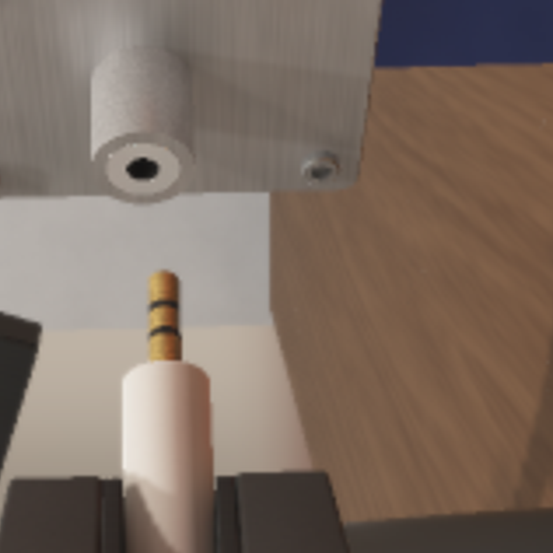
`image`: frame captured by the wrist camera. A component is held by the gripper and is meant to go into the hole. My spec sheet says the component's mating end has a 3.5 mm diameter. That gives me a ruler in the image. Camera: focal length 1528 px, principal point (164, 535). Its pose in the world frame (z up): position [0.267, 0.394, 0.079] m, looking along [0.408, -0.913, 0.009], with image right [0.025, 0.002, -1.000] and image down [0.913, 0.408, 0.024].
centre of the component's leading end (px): (163, 276)
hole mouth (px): (143, 169)
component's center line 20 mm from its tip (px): (167, 432)
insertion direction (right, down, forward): [-0.02, -0.88, 0.48]
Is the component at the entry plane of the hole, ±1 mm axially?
no
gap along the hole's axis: 20 mm
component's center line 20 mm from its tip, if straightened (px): (166, 427)
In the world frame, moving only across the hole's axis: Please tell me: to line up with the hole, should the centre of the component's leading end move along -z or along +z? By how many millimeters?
+z, 2 mm
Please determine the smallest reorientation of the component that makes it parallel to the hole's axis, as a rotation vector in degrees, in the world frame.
[0, 0, 3]
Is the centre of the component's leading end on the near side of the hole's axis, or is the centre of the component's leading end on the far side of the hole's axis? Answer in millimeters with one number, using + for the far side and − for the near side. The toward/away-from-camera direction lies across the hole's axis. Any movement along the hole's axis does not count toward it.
-5
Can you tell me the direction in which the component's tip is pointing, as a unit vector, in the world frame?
[-0.64, -0.77, 0.00]
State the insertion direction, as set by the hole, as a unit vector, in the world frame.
[-0.60, -0.80, 0.00]
